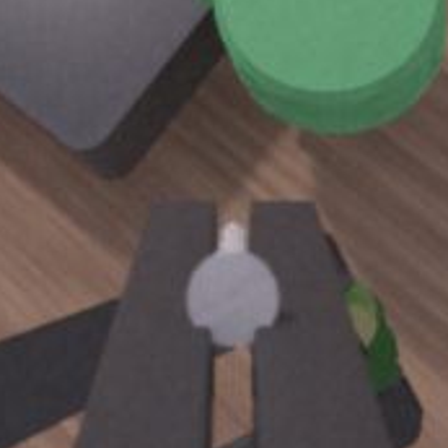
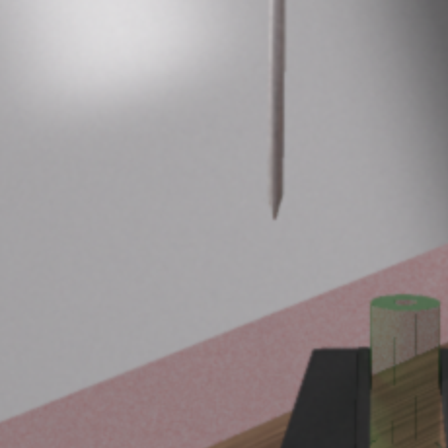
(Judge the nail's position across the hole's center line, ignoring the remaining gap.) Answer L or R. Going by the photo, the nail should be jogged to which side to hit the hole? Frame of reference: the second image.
R
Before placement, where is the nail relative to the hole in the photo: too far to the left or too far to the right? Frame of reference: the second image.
It's too far to the left.
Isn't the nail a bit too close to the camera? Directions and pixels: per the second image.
Yes
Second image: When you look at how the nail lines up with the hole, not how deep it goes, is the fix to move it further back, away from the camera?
Yes
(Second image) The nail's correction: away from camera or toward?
Away from the camera.
